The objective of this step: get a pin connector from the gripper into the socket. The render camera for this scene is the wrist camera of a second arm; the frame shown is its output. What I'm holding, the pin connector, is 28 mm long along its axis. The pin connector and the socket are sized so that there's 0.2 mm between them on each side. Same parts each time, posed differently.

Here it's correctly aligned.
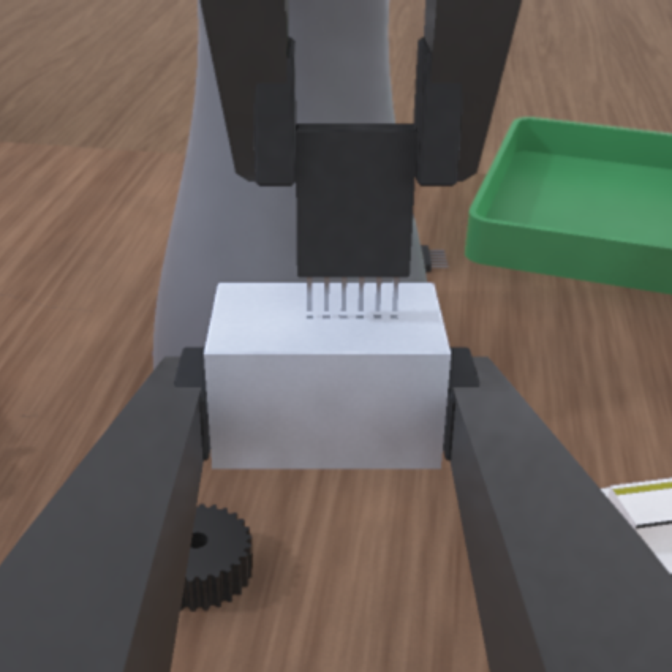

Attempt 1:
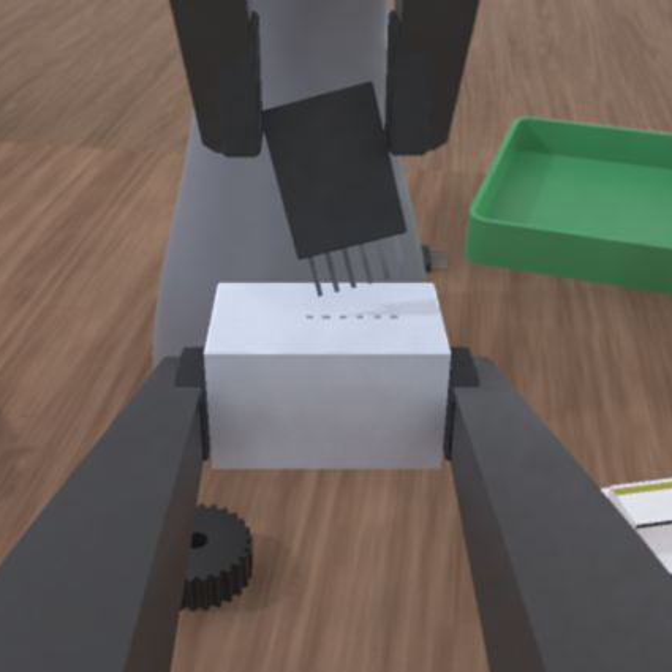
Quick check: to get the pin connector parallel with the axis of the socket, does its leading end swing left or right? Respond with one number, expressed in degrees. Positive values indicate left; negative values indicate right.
15
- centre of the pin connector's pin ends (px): (362, 285)

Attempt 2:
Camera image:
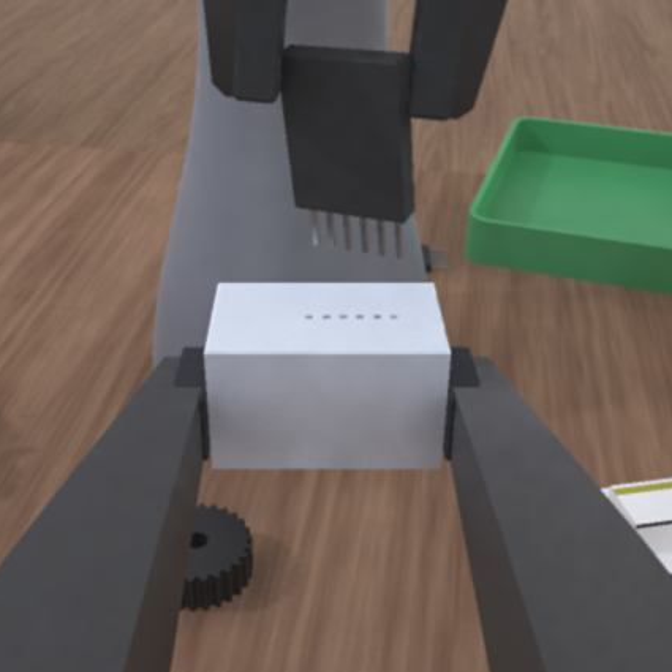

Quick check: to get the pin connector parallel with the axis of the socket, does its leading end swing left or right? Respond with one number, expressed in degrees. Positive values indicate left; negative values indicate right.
5
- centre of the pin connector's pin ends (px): (357, 250)
